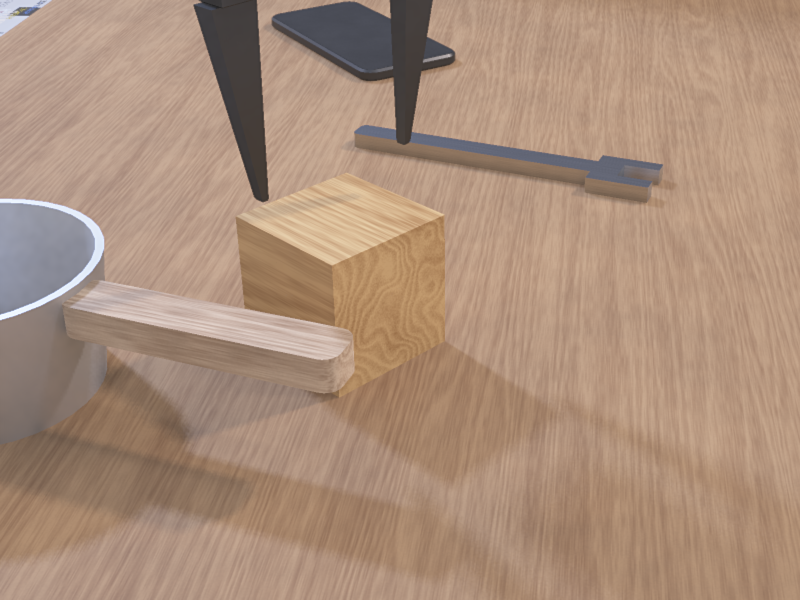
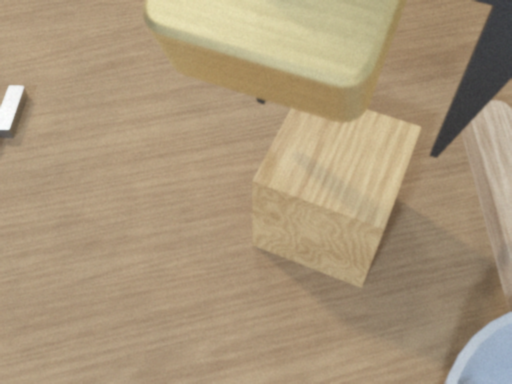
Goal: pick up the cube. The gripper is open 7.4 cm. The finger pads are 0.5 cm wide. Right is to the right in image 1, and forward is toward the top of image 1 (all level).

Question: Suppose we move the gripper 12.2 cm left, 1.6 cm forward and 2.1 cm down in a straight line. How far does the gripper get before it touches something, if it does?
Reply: All the way
